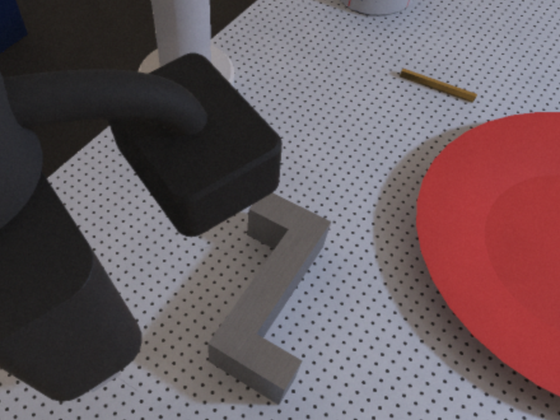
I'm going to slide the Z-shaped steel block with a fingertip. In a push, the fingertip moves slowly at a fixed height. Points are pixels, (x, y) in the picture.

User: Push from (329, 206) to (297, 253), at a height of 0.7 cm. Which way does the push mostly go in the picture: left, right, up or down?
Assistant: down

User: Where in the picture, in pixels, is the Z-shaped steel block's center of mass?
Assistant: (271, 290)

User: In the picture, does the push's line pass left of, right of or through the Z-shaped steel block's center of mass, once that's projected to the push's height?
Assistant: Through it

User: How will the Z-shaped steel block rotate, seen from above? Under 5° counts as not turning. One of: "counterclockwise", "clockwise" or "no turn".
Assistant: no turn
